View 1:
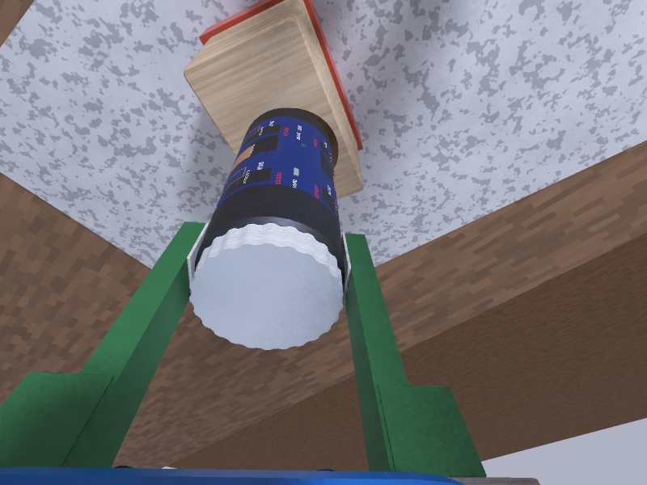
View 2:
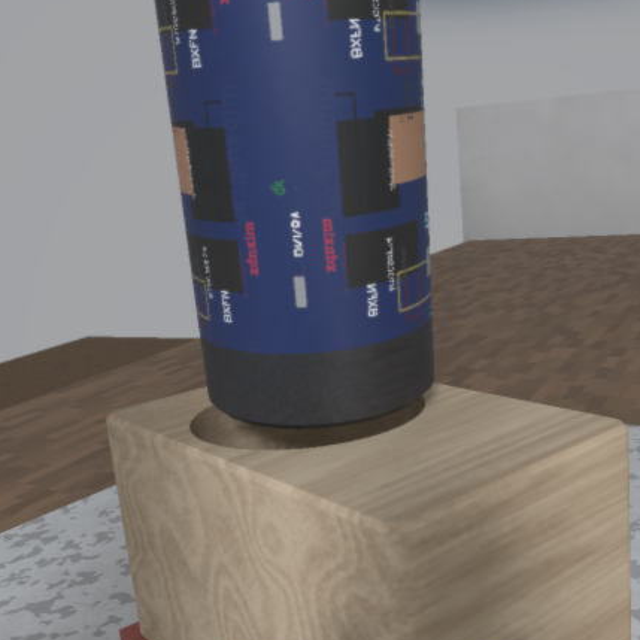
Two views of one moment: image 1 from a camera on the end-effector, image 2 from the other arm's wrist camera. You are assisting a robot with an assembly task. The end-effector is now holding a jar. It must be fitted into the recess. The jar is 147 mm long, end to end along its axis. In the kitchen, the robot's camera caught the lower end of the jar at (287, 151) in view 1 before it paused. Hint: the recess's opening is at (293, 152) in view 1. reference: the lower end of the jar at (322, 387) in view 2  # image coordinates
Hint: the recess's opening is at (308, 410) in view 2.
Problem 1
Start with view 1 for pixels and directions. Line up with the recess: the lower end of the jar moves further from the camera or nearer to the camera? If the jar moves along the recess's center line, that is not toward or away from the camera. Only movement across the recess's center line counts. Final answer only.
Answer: Further
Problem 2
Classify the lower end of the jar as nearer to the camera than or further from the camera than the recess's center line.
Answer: Nearer
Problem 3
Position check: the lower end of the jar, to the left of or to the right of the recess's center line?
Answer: Left
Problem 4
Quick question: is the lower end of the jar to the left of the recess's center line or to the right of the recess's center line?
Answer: Left
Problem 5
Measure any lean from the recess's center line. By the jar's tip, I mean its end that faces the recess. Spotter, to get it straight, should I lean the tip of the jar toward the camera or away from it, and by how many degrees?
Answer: Toward the camera, 6°
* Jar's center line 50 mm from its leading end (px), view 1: (283, 184)
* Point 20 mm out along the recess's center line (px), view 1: (292, 166)
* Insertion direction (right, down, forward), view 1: [-0.02, -0.68, 0.73]
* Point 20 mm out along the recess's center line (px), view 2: (301, 341)
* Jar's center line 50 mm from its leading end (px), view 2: (306, 205)
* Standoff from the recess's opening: 7.5 mm
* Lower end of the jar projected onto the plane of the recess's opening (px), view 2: (325, 412)
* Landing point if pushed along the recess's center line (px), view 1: (288, 146)
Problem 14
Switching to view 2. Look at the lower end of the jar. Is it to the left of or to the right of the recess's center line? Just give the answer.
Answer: Right
